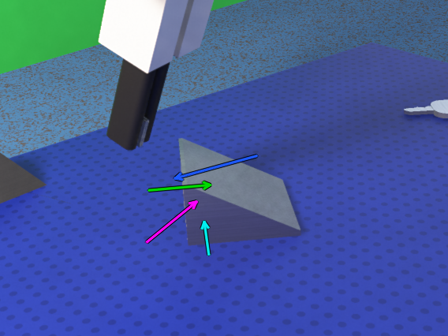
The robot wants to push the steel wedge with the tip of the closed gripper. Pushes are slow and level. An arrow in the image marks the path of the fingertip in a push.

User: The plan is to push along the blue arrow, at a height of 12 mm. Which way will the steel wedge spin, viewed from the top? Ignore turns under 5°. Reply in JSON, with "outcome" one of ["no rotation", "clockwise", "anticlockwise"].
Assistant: {"outcome": "anticlockwise"}
